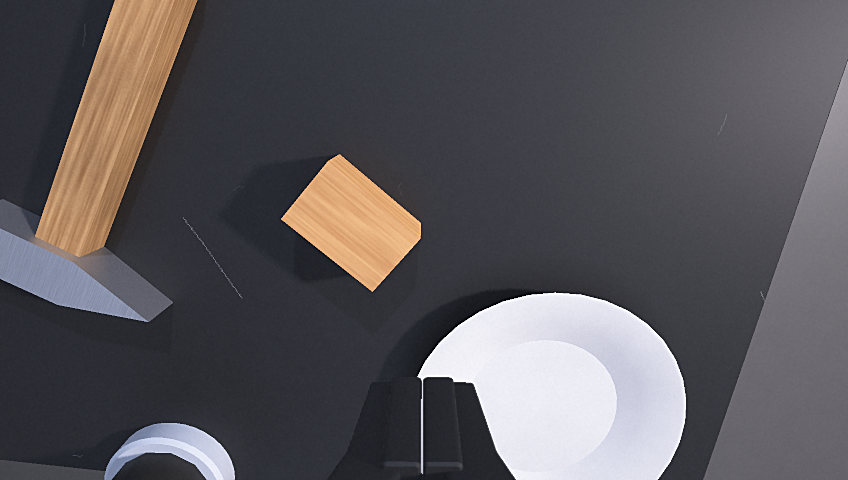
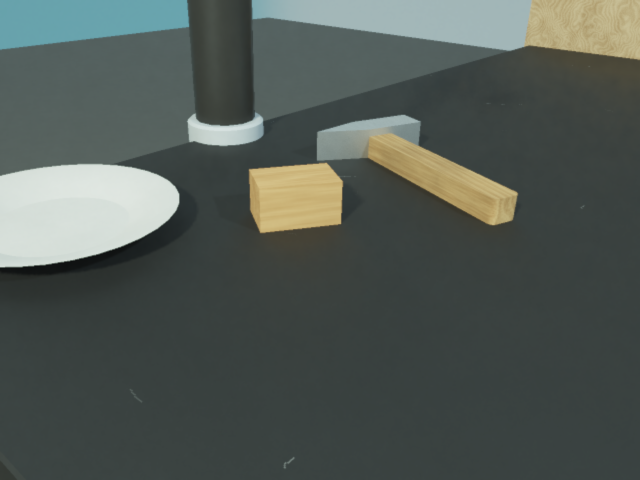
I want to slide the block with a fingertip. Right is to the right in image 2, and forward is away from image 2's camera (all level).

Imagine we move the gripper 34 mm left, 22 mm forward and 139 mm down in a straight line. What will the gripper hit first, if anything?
Nothing
